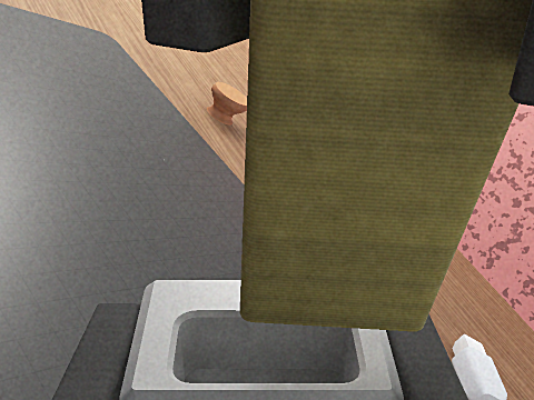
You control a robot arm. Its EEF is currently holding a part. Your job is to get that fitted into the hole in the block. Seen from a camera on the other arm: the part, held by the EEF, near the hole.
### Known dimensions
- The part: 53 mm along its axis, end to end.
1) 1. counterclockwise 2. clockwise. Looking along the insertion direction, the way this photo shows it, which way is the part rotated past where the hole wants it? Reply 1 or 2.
2
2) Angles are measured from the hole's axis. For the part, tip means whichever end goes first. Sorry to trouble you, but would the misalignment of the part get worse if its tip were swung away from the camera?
Yes
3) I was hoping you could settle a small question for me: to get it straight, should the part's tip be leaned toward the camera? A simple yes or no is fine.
Yes
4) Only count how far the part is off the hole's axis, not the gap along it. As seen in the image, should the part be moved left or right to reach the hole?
Left
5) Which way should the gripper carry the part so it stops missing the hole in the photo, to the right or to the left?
It should carry it to the left.
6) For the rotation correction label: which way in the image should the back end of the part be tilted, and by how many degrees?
Left, 3.1°
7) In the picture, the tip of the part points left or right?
left
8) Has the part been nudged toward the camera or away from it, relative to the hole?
Away from it
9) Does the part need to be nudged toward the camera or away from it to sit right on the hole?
Toward it
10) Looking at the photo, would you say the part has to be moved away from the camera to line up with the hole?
No
